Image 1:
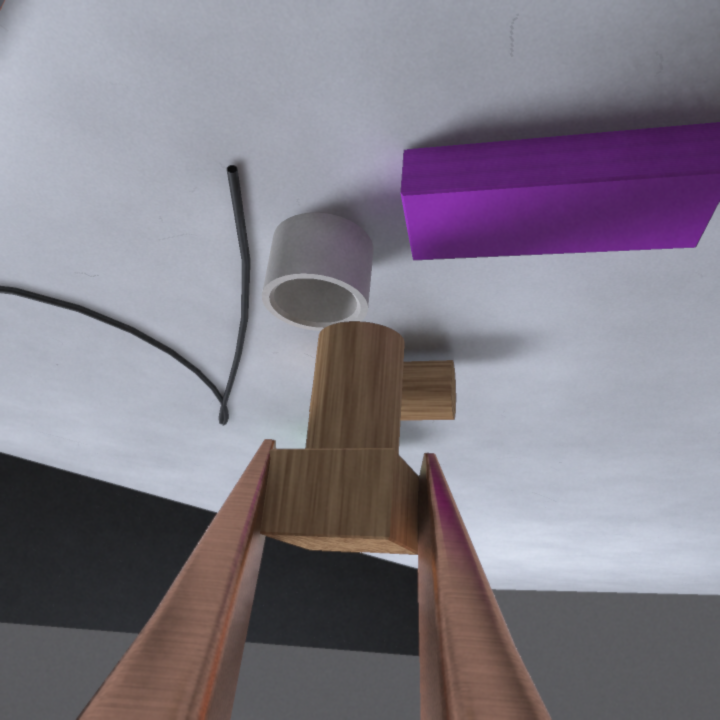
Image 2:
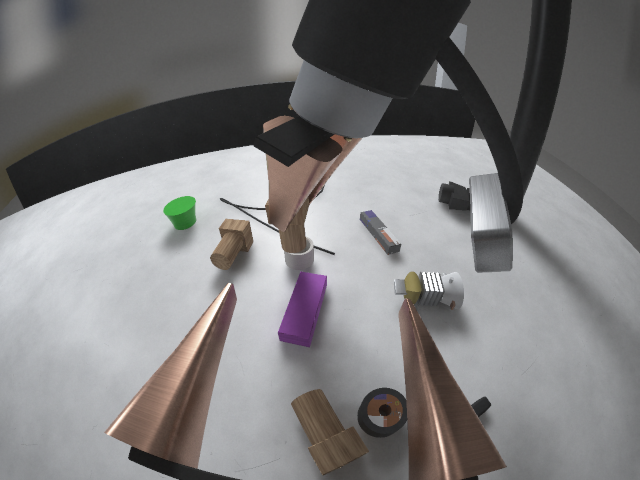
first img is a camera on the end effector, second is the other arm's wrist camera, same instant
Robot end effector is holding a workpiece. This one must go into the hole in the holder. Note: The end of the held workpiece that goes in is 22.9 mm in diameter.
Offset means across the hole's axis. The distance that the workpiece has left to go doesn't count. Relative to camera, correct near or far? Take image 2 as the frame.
Far
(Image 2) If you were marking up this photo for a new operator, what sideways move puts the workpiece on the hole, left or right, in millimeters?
Right, 4.2 mm
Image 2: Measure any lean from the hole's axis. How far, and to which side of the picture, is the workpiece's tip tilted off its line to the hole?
3° to the right
